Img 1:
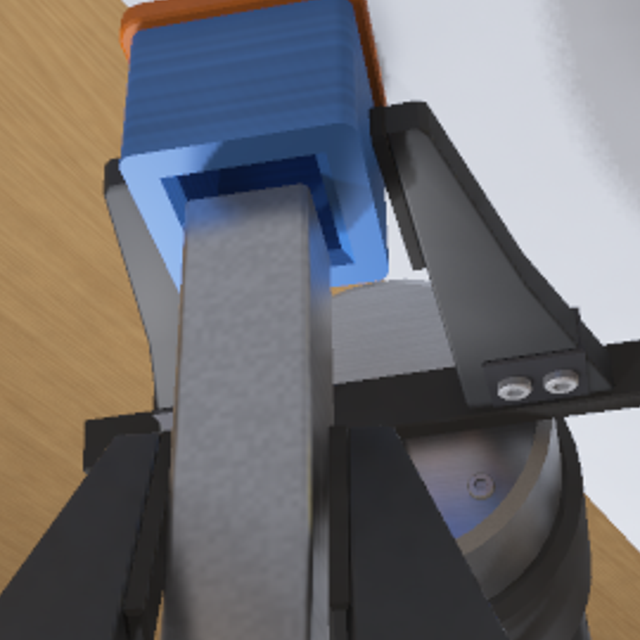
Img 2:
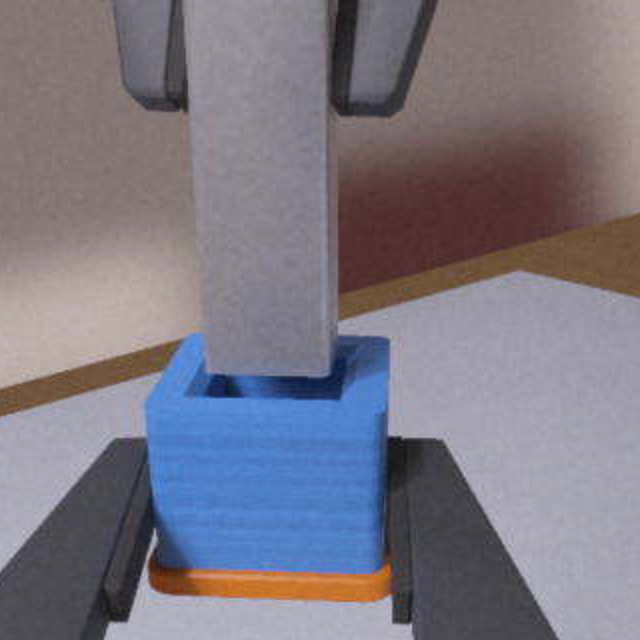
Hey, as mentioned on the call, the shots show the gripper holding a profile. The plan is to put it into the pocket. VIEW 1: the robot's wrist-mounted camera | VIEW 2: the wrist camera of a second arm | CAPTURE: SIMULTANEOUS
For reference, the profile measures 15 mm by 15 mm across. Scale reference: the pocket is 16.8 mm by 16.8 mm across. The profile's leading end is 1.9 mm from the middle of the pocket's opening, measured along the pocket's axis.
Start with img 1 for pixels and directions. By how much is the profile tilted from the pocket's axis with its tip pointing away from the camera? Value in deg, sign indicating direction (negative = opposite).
0

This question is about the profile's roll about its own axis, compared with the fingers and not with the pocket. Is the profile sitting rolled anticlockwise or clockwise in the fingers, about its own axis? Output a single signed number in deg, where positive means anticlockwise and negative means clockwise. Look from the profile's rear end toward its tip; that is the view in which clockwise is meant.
9

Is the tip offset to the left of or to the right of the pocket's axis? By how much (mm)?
0.2 mm left

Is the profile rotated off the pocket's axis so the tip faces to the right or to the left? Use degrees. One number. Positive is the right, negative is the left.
0
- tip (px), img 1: (260, 235)
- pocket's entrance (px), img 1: (262, 222)
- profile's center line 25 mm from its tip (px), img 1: (257, 406)
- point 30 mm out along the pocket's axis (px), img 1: (259, 430)
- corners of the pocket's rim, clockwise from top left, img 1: (175, 185), (315, 163), (342, 257), (214, 275)
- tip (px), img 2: (274, 354)
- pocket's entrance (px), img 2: (276, 369)
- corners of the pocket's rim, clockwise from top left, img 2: (222, 346), (347, 348), (339, 395), (197, 392)
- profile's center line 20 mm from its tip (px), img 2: (269, 190)
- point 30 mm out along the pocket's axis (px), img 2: (269, 116)
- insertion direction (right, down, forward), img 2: [0.00, 0.89, 0.45]
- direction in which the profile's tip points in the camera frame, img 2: [0.00, 0.90, 0.44]
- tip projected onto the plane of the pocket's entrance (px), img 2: (275, 369)
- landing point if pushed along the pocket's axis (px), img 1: (260, 223)
